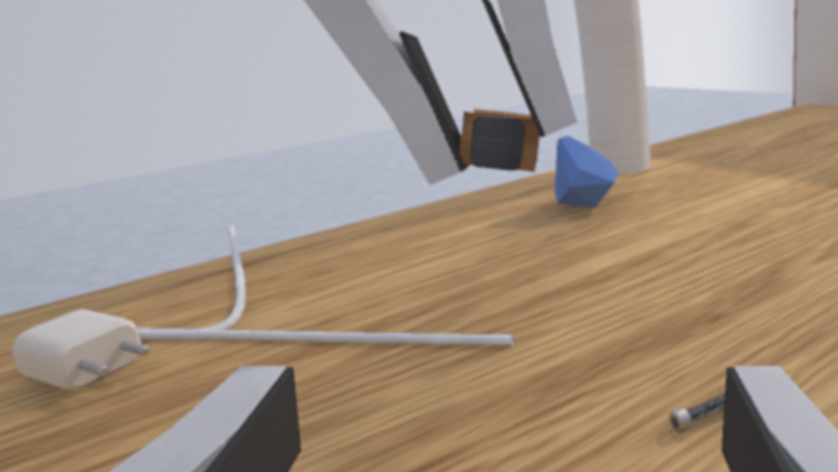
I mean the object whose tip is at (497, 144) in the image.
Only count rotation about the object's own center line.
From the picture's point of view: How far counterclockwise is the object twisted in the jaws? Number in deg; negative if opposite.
-29
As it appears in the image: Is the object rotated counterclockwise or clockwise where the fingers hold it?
clockwise
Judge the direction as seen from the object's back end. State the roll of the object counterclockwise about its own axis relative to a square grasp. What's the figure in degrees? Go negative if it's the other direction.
29
